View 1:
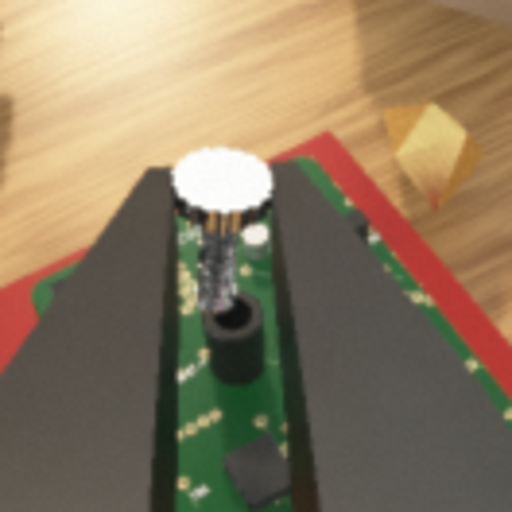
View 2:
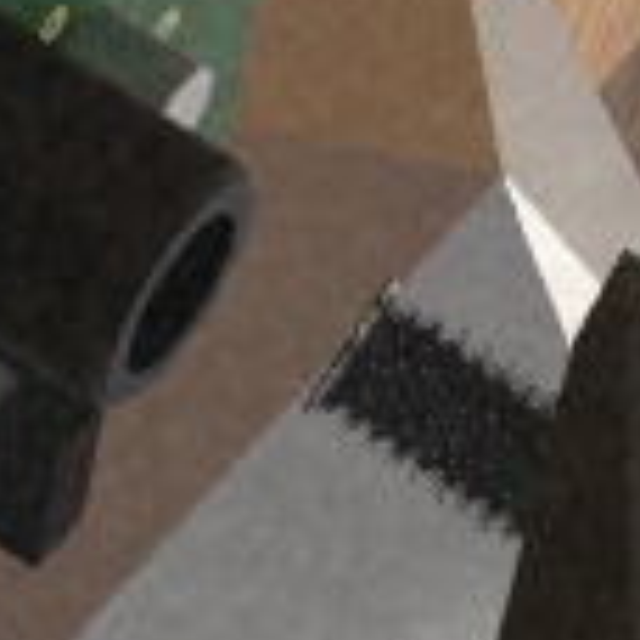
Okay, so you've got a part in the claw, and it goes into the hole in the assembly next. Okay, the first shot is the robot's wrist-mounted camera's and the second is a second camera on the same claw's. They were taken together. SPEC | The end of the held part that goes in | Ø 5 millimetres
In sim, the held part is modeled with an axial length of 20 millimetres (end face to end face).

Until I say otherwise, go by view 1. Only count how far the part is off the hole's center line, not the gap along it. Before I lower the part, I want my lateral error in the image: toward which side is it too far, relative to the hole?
The left.
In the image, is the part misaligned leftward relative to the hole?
Yes
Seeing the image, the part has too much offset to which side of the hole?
The left
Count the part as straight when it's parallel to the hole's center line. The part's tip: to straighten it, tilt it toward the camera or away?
Away, by 11°.
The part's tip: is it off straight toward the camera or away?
Toward, by 11°.
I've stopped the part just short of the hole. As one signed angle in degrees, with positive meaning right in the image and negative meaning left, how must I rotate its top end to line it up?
-8°
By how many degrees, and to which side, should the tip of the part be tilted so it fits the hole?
8° to the right
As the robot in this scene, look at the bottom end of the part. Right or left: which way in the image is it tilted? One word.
left
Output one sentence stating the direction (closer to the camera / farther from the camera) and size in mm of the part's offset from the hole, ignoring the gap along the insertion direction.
The part is 1.3 mm closer to the camera.
